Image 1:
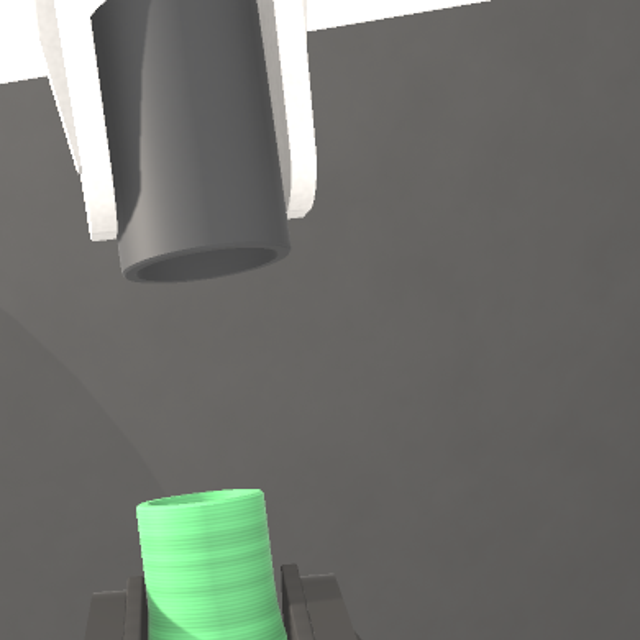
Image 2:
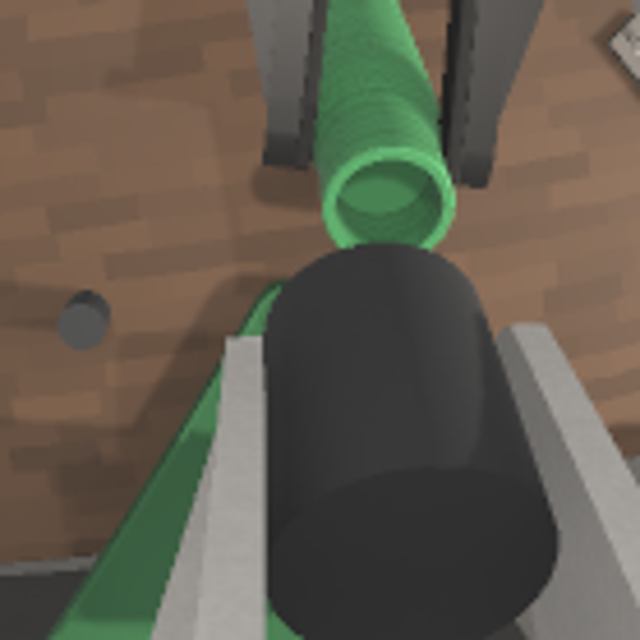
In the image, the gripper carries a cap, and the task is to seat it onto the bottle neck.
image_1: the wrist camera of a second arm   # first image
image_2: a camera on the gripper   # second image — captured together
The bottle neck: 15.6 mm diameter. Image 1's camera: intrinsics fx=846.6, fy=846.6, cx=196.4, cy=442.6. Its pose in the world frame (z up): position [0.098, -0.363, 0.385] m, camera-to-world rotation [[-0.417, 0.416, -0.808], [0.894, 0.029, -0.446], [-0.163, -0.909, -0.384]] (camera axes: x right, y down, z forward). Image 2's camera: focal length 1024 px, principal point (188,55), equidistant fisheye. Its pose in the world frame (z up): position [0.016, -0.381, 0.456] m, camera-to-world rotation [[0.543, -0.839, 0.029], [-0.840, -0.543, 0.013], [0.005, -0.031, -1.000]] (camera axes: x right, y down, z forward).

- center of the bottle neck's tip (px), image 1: (199,497)
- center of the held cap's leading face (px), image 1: (207,265)
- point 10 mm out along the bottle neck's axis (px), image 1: (189,415)
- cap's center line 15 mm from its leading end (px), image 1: (189,140)
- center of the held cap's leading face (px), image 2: (374,336)
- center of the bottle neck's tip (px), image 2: (389,208)
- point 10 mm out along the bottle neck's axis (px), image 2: (398,252)
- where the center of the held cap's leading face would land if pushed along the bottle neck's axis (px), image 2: (354,198)
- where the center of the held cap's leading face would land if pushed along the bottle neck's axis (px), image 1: (234,493)

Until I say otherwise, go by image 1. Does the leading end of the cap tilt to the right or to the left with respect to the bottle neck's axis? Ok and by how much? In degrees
1 degree right

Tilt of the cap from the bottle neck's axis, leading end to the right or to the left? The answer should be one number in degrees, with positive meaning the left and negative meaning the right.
-1

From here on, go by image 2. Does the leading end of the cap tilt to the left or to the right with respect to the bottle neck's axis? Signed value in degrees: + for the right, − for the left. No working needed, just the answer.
-1
